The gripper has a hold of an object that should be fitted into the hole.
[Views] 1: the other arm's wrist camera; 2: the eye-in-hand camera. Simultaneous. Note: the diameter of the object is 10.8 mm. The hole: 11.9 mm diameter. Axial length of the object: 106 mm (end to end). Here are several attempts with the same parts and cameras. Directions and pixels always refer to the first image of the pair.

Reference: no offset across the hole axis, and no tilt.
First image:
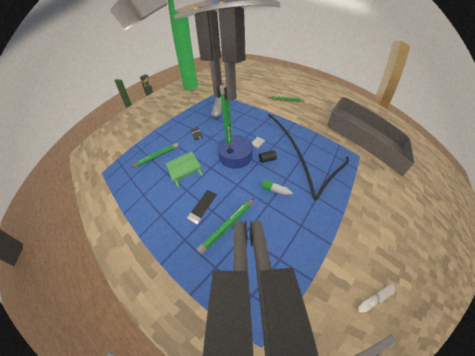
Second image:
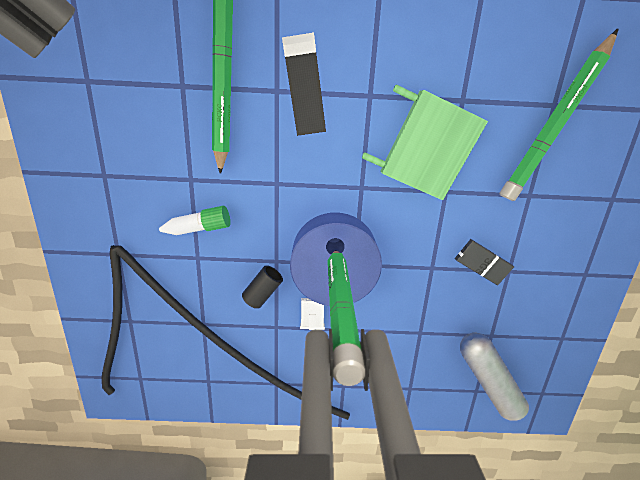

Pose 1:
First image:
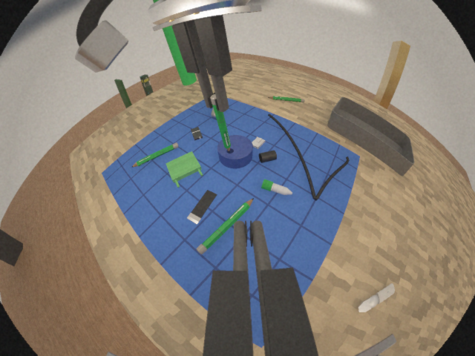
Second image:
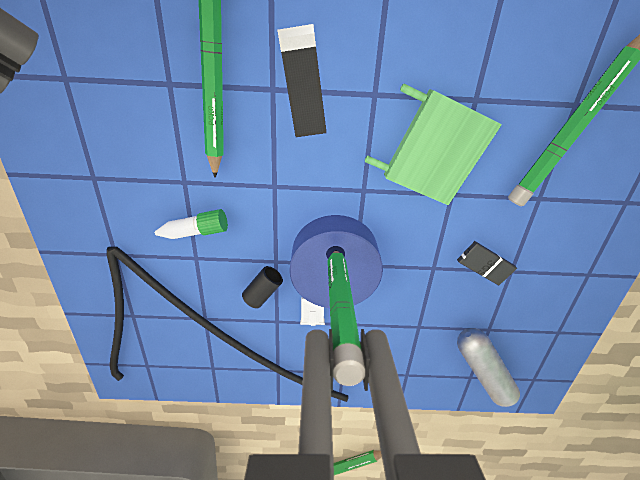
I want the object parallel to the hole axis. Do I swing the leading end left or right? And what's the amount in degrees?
left, 6°
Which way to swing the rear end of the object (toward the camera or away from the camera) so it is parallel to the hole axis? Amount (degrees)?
away, 6°
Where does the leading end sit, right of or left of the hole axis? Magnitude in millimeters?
left, 1.7 mm
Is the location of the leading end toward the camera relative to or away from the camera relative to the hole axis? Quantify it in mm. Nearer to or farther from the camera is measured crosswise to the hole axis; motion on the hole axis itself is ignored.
toward, 1.9 mm
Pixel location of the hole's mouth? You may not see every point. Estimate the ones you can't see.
[230, 150]
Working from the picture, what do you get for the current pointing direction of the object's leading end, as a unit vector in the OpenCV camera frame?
[0.13, 0.49, 0.86]
